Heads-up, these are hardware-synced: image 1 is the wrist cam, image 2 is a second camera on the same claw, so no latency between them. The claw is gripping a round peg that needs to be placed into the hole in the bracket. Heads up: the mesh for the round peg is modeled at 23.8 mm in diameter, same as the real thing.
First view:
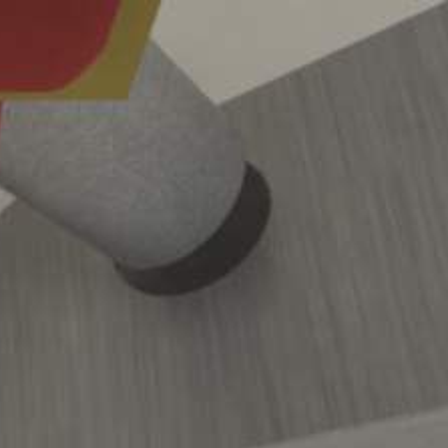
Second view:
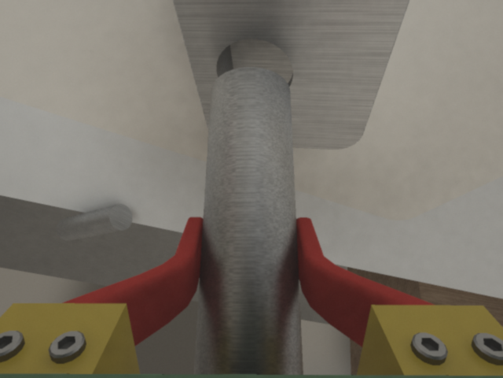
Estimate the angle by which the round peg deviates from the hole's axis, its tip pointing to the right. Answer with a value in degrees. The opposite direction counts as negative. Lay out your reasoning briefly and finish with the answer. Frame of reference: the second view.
Tip at (250, 95)
50 mm back along its center line: (249, 265)
If it were straight, that would be at (223, 255)
The difference has a component of 28.6 px to the right
At about 4.29 px/mm, that's 28.6 / 4.29 = 6.7 mm
Its tail end leans asin(6.7 / 50) = 8° that way, so its tip points to the left
Final answer: -8
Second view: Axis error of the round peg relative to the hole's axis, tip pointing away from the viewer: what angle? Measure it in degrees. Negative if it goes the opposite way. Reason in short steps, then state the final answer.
If it were straight, the round peg would be seen about 43° from end-on
It's seen about 53° from end-on
Its tail end leans 53 - 43 = 10° away from the viewer, so its tip points toward the viewer
Final answer: -10
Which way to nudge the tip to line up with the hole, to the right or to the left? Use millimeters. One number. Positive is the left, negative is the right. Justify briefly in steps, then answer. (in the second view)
Tip at (250, 95), hole at (254, 74)
Gap along the axis ≈ 9.2 mm
Pushed straight in, it lands at (254, 74)
Its miss has a component of 0.3 px to the left
Scale that way ≈ 3.18 px/mm
Offset = 0.3 / 3.18 = 0.1 mm
Final answer: -0.1
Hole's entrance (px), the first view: (186, 224)
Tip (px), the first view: (164, 189)
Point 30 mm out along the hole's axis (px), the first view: (106, 93)
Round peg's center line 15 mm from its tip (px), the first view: (106, 142)
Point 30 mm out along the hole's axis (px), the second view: (241, 149)
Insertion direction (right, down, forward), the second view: [0.12, -0.85, 0.51]
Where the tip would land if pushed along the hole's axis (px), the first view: (185, 224)
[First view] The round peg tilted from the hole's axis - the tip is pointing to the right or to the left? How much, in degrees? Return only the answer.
Right, 12 degrees
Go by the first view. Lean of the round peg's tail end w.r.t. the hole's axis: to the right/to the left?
Left
